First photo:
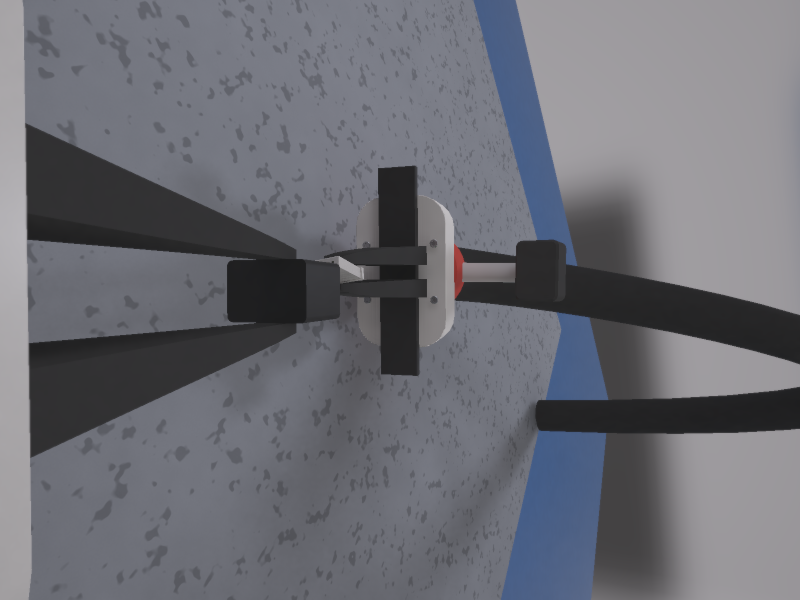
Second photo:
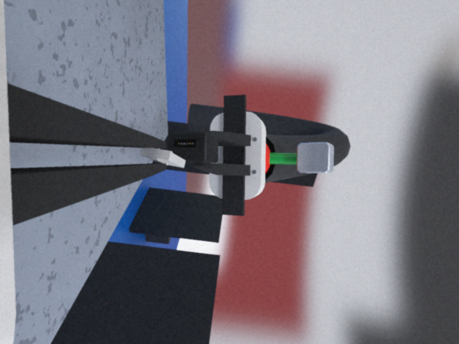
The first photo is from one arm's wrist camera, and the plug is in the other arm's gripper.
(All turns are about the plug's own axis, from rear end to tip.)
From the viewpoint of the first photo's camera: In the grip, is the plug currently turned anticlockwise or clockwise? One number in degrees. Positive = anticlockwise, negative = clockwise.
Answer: 9
